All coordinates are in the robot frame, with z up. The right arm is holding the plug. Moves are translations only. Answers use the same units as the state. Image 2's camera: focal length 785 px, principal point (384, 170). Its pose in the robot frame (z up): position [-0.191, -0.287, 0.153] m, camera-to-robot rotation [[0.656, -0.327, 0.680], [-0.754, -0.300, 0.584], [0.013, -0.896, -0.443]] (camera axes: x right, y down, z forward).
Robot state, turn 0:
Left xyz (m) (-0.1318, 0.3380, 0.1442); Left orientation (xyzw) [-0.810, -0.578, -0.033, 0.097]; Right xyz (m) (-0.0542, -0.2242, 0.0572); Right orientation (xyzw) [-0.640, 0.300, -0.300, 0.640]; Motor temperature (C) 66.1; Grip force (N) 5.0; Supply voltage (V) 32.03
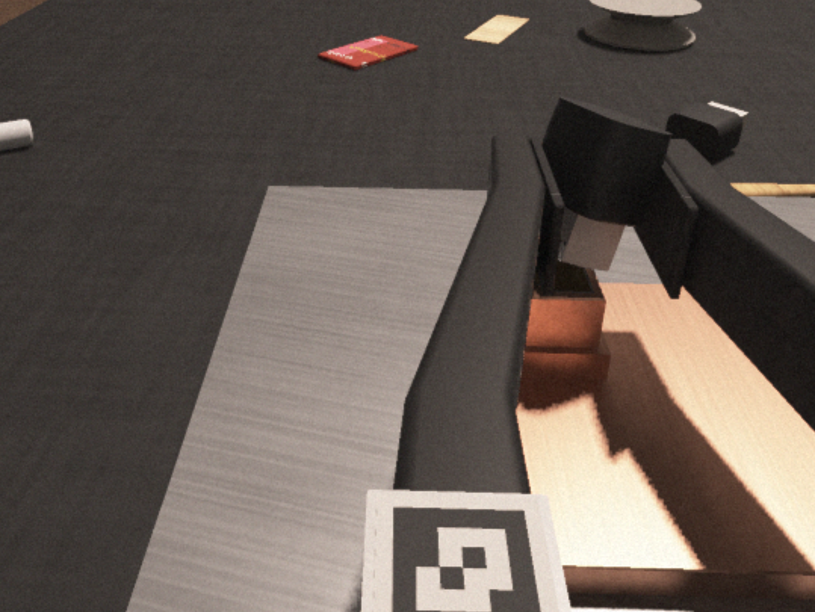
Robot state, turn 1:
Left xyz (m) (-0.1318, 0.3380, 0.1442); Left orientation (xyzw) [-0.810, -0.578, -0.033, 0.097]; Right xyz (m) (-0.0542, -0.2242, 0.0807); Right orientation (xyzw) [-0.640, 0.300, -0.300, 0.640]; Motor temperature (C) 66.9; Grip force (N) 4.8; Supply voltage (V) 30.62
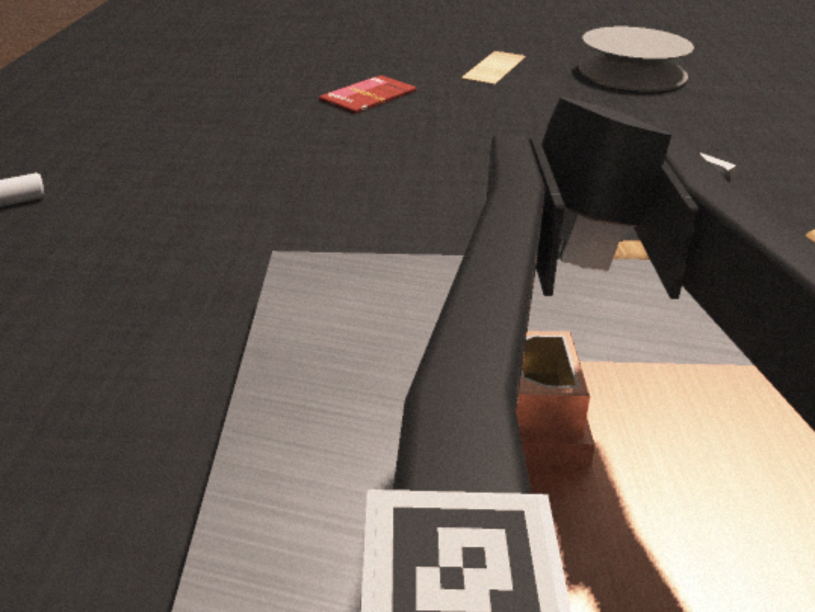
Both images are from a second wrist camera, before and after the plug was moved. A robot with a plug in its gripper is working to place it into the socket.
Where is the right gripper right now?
(-0.0542, -0.2242, 0.0807)
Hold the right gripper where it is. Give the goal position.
(-0.0542, -0.2242, 0.0807)
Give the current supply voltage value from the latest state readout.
30.62 V
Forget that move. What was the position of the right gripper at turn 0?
(-0.0542, -0.2242, 0.0572)
